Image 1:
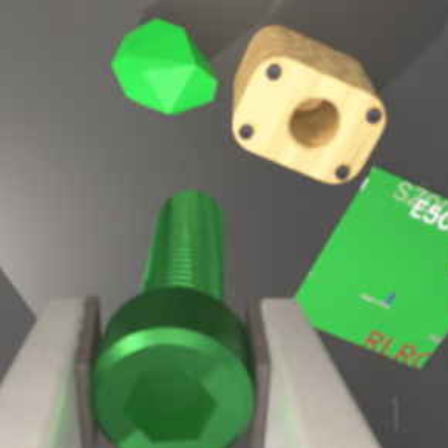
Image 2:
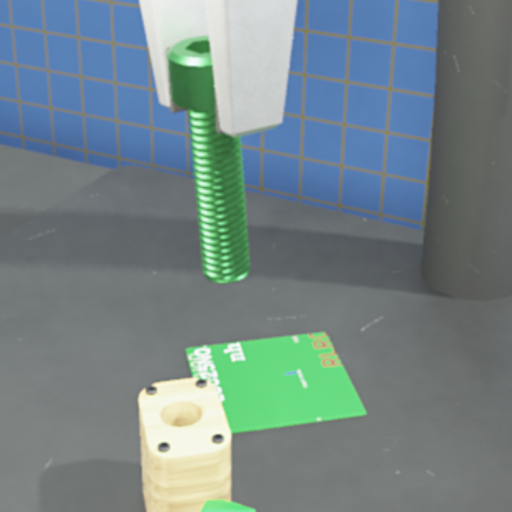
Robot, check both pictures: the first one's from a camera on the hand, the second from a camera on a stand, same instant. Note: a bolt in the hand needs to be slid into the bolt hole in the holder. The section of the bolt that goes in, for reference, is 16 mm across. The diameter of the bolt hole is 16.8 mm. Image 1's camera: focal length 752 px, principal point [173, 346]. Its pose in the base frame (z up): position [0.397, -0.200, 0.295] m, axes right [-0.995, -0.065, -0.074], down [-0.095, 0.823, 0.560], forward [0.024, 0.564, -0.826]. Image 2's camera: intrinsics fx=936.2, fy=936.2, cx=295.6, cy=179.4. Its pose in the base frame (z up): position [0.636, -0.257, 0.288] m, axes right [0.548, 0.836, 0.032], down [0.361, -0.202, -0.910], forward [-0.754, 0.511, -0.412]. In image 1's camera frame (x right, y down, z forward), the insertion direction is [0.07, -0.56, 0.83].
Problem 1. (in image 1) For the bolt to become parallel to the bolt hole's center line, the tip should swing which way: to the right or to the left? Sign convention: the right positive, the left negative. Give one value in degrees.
1

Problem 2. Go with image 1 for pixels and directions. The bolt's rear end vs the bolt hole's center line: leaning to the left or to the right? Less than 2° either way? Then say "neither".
neither

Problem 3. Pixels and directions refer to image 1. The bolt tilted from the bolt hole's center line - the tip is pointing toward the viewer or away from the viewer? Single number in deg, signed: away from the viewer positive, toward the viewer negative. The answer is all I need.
4

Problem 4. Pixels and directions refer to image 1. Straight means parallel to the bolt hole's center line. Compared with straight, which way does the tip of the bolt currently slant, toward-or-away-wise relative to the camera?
Away from the camera

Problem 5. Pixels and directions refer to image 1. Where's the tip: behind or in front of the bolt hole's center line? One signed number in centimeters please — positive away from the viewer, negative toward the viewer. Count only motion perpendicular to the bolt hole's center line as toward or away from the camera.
-0.73

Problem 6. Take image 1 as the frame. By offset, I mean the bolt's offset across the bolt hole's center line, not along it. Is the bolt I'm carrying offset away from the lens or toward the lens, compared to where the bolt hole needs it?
It's offset toward the lens.

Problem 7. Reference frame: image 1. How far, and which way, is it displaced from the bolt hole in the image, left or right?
35.8 mm left

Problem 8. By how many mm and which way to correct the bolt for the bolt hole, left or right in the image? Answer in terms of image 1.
35.8 mm right
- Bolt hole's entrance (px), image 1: [315, 124]
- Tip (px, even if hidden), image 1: [191, 220]
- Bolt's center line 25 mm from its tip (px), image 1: [186, 262]
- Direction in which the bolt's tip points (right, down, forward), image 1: [0.06, -0.50, 0.87]
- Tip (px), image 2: [226, 271]
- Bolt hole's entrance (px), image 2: [181, 411]
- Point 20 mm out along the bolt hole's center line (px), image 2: [180, 370]
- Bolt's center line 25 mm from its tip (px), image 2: [221, 205]
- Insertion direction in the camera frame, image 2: [-0.03, 0.91, 0.41]
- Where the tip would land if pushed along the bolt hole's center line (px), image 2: [226, 466]
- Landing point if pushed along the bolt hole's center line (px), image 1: [204, 114]

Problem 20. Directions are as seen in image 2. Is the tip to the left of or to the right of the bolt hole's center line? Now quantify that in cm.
1.70 cm right

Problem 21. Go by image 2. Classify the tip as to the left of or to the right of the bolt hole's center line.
Right

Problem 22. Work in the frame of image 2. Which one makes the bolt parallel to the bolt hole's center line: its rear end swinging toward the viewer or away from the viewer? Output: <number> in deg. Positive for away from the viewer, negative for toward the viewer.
2

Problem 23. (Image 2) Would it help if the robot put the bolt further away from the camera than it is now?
Yes
